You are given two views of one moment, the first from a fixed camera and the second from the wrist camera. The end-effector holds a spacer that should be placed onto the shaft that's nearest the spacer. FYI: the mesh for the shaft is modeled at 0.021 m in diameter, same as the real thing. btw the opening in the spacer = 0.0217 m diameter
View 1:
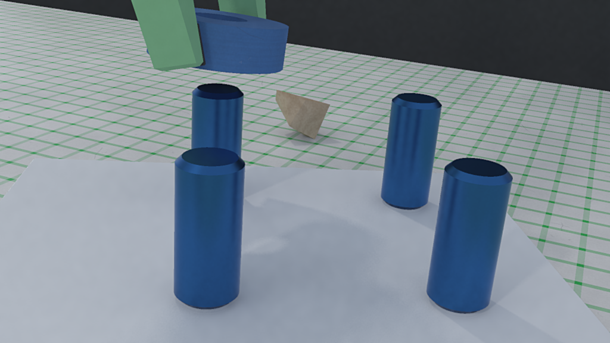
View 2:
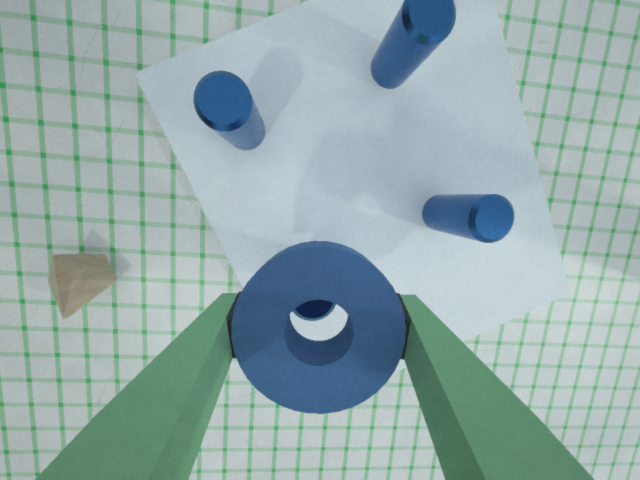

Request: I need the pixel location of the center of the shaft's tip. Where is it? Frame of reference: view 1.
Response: [218, 88]
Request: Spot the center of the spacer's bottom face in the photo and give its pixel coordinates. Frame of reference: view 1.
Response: [215, 59]
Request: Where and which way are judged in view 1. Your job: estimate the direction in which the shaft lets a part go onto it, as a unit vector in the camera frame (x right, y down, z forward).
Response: [-0.07, 0.93, 0.35]
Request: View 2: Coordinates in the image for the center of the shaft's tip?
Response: [313, 299]
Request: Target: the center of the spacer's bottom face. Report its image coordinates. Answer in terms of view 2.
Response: [318, 313]
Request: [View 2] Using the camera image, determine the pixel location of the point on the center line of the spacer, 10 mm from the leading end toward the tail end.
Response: [318, 324]
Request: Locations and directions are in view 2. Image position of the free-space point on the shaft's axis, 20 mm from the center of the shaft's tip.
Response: [316, 320]
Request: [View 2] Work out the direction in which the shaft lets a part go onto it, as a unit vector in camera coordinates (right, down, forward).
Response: [-0.09, -0.16, 0.98]
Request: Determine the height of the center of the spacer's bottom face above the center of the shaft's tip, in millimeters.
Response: 11.8
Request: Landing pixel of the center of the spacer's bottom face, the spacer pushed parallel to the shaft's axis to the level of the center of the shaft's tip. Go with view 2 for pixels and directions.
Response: [316, 301]
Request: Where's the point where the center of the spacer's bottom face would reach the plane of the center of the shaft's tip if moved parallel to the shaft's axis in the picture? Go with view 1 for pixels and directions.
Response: [214, 88]
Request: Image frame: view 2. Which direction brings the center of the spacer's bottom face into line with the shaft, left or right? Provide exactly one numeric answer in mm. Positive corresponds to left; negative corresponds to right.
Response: 1.3
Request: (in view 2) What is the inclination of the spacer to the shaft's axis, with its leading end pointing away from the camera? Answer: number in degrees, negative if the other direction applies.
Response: 4
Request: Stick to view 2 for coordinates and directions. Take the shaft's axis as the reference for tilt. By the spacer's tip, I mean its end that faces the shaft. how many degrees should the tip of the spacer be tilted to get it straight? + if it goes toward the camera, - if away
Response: +4°
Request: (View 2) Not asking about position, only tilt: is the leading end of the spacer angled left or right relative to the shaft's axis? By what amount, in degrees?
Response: 4 degrees right
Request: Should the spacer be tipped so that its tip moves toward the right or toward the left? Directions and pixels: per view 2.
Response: Its tip should move toward the left.
